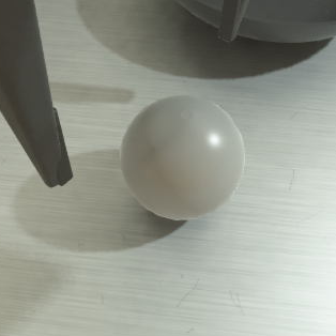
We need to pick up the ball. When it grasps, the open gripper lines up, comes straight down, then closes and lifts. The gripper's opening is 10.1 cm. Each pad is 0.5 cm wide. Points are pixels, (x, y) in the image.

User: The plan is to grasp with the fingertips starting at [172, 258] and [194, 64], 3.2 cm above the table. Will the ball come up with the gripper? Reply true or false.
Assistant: true
